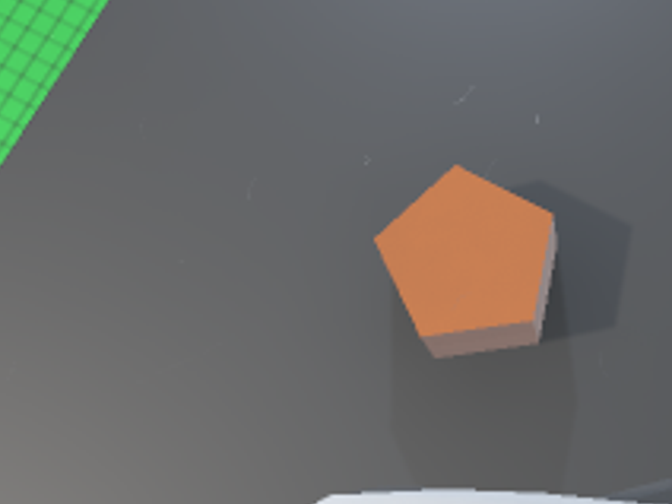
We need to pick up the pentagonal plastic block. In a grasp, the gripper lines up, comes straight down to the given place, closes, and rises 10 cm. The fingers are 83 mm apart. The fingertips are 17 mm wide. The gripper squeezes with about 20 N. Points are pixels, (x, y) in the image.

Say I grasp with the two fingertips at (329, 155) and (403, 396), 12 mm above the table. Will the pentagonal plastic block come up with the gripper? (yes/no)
no
